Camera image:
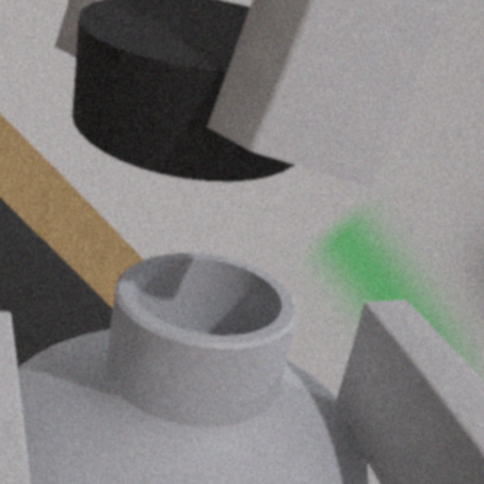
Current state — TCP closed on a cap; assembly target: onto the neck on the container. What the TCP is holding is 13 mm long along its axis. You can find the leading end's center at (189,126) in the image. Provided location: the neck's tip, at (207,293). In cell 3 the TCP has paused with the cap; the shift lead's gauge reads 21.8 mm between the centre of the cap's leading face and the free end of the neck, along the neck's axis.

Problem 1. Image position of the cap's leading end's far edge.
(196,85)

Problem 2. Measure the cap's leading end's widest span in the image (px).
235 px

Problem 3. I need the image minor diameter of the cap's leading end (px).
95 px

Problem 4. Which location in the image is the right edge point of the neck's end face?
(294,306)

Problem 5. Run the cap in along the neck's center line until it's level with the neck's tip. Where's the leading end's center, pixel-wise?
(170,278)

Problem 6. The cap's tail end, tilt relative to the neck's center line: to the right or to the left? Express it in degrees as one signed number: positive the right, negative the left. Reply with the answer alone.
2

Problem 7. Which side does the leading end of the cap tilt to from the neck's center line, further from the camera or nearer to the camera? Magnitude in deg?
further, 6 deg

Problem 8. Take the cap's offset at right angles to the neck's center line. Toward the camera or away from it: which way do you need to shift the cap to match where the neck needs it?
Toward

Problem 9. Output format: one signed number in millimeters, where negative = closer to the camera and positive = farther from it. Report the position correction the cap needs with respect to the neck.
-2.6

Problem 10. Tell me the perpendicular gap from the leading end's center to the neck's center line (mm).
5.9 mm
